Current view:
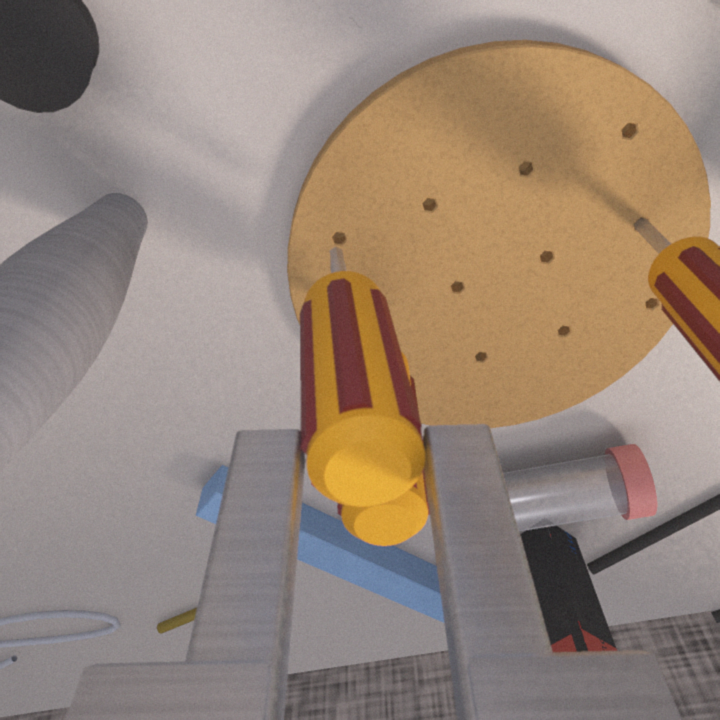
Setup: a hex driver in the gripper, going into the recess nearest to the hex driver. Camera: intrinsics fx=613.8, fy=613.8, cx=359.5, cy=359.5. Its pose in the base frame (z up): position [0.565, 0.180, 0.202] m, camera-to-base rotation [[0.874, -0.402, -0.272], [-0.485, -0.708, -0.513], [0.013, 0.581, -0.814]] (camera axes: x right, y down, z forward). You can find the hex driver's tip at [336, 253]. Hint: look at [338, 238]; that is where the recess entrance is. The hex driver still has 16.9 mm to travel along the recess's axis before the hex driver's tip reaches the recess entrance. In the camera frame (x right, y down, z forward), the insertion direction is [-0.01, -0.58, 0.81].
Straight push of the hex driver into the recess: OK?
No. Swing the hex driver's tail end 4° left and 4° to the far side, pivoting on its leading end. Turn it 20° counterclockwise, as seen from its tail end. Move the hex driver 1 mm right and 3 mm to the far side. Then push it straight in.
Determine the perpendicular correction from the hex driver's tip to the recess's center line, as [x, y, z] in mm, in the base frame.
[-0.9, -2.7, 0.0]
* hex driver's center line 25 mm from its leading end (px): [340, 286]
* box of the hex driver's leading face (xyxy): [329, 246, 342, 259]
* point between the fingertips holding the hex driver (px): [363, 439]
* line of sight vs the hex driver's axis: 22°
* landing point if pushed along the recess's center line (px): [337, 230]
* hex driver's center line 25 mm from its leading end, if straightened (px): [334, 292]
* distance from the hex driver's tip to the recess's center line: 3 mm
